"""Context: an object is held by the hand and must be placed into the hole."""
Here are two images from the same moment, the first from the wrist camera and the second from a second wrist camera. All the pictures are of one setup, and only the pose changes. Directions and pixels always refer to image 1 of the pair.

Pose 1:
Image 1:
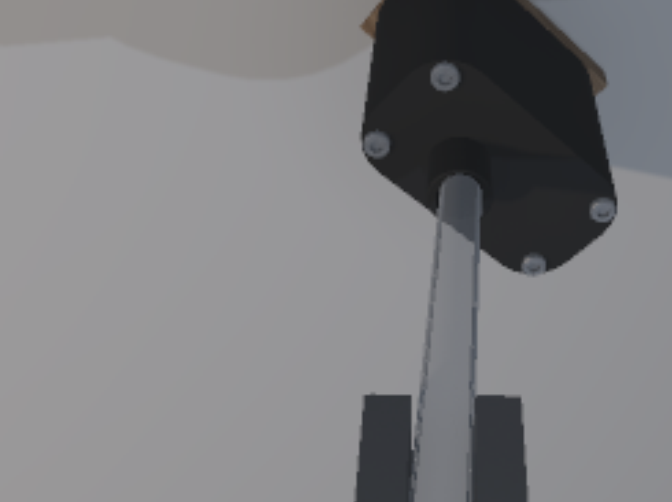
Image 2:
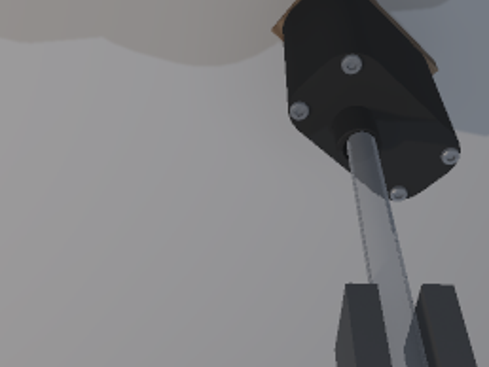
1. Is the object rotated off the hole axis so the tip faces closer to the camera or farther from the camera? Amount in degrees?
6° farther

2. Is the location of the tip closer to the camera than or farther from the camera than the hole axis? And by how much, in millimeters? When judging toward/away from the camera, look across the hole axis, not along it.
2 mm closer
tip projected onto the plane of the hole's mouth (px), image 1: [460, 189]

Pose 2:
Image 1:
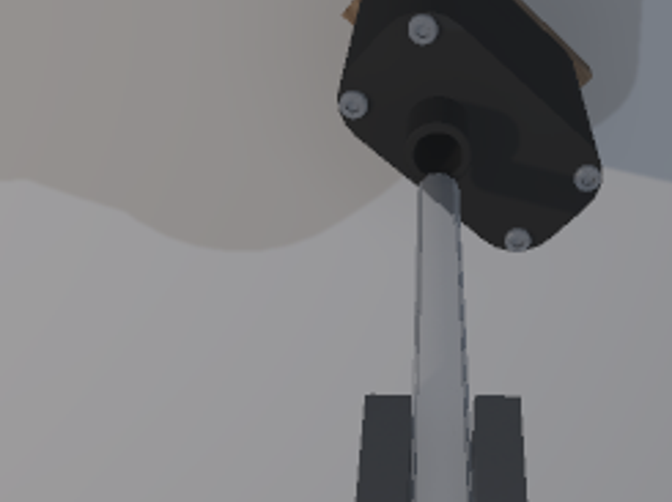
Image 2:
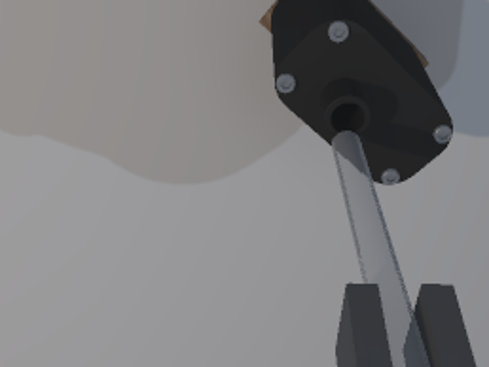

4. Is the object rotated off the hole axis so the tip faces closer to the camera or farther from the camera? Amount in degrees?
0°

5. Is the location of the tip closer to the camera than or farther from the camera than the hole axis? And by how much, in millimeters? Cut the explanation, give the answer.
8 mm farther
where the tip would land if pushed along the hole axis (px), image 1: [438, 190]

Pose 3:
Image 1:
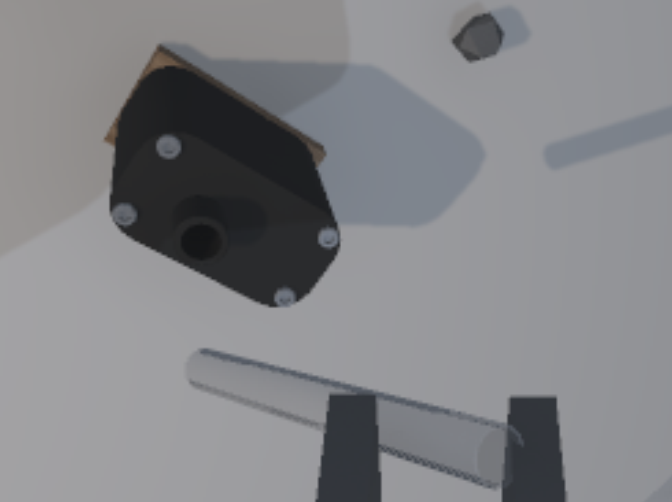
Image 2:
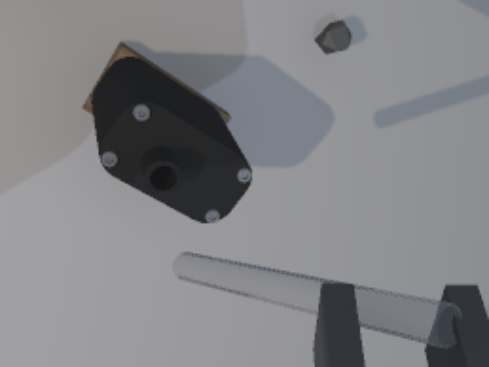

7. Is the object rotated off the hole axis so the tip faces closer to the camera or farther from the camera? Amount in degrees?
24° farther

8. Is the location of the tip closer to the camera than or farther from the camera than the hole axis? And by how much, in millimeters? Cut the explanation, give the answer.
1 mm farther
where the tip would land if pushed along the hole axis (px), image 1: [195, 247]

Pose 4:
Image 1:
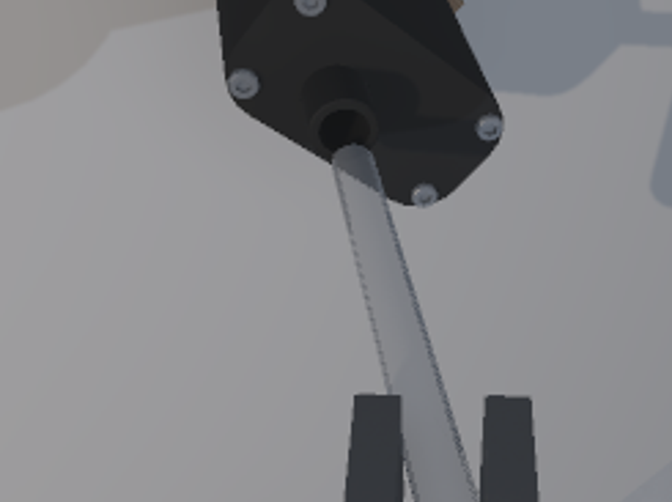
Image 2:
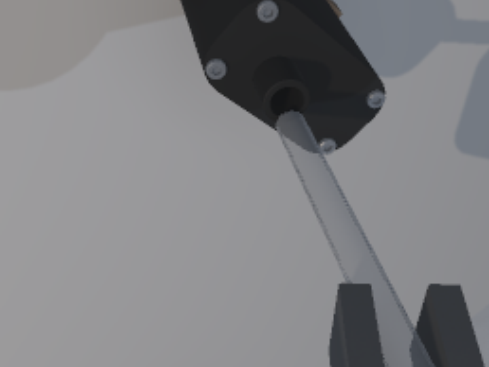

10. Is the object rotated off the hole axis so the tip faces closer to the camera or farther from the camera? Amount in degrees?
2° farther

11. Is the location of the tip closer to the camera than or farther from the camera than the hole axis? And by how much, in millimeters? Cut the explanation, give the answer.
7 mm farther
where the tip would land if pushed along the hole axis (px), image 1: [352, 161]

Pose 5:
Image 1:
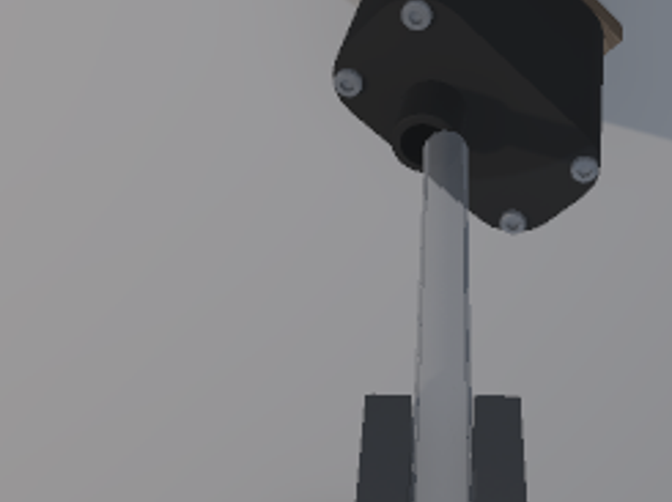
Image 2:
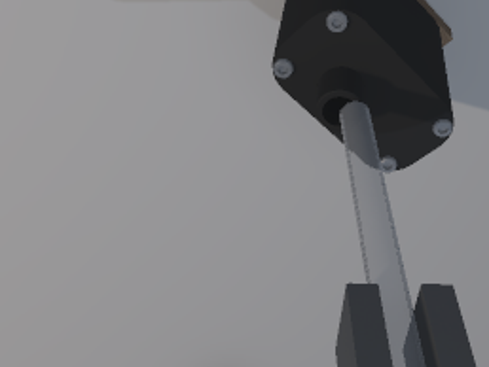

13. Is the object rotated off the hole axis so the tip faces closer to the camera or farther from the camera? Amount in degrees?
2° farther
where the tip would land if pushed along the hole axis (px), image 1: [446, 147]

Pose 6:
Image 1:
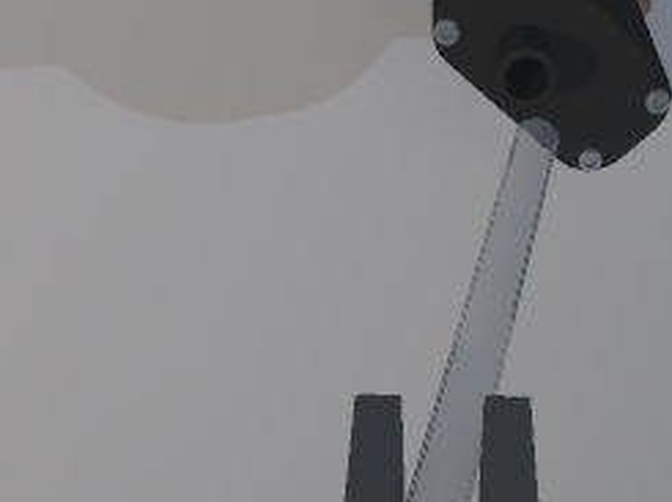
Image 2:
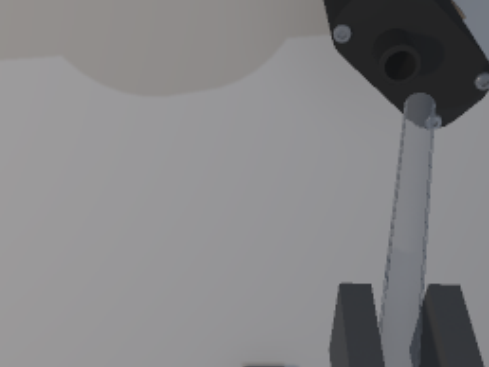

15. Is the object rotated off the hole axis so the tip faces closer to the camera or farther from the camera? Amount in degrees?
6° closer

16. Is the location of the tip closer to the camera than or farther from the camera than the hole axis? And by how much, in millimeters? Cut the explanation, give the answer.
2 mm closer
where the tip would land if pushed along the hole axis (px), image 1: [527, 70]
